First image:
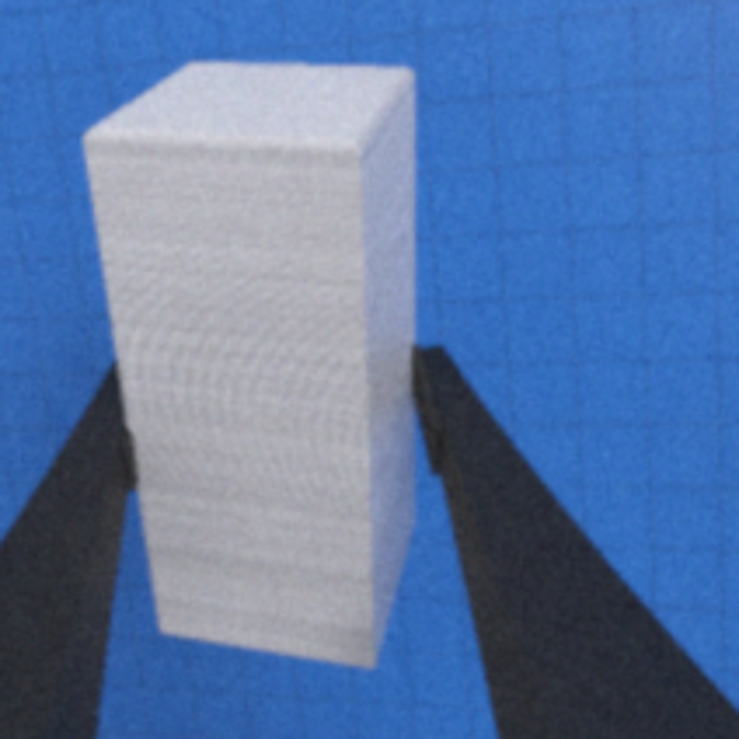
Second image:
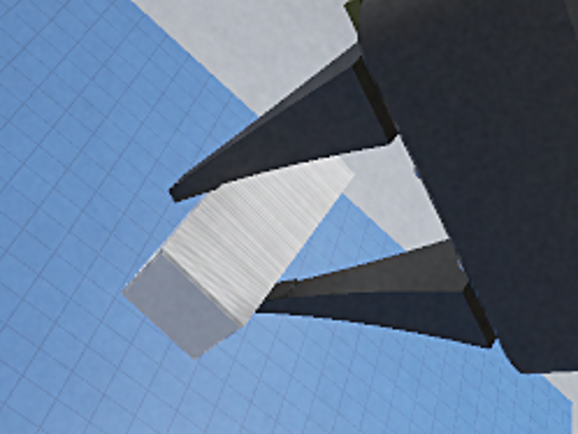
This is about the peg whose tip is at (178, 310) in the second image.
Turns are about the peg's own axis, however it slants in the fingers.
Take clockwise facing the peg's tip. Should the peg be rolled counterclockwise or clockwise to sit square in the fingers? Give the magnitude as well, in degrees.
18° clockwise
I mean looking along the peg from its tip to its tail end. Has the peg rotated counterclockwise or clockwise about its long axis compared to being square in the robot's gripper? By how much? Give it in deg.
18° counterclockwise
